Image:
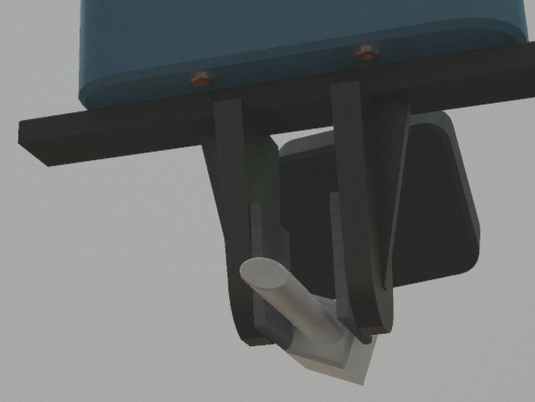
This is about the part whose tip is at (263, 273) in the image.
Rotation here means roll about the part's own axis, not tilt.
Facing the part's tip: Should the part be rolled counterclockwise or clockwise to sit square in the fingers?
Counterclockwise

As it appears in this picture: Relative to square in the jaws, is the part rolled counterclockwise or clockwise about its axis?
Clockwise
